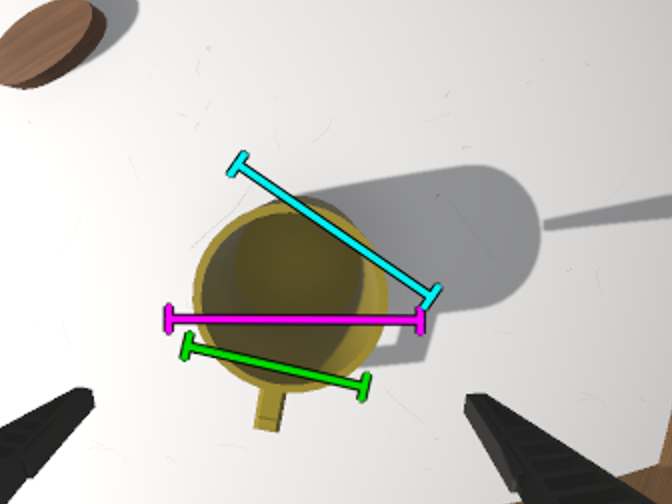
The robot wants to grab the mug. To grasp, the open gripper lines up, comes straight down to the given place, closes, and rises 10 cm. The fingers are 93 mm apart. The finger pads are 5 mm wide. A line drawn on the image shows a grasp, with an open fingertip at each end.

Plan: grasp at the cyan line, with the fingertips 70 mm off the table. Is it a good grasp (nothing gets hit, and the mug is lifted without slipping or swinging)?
No.
